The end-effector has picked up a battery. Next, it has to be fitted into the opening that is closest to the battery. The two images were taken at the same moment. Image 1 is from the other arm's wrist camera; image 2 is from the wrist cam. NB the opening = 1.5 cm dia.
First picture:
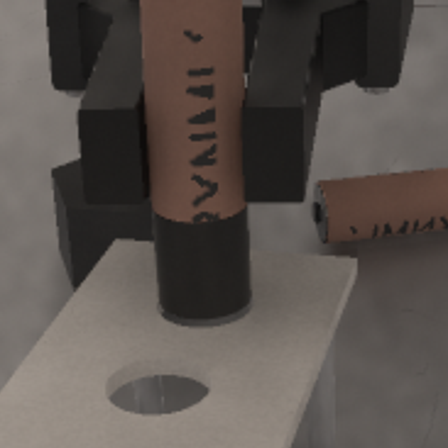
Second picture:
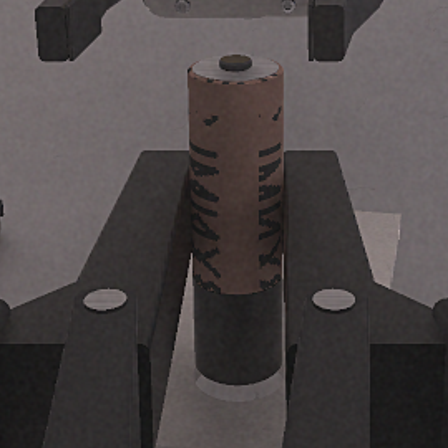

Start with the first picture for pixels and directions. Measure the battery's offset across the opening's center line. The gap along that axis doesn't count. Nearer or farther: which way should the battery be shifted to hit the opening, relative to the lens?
Farther
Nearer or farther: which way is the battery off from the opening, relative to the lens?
Nearer
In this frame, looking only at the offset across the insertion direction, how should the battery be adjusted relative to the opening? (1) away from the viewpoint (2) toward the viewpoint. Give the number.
1
